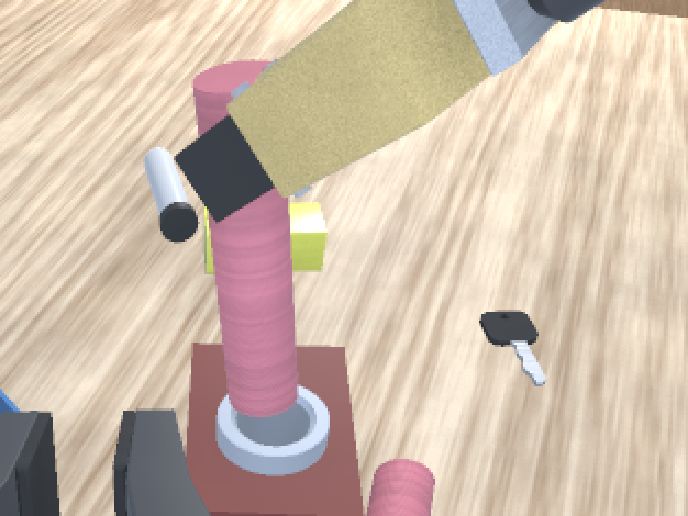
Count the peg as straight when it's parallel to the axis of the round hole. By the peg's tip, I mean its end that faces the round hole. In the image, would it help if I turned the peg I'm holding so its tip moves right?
No
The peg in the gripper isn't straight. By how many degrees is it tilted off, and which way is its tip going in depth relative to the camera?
4°, tip toward the camera
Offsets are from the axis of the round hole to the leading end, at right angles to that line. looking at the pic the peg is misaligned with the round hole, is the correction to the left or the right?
to the right
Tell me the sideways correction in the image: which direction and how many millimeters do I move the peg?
Right, 4 mm
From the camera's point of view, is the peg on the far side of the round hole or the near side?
The near side
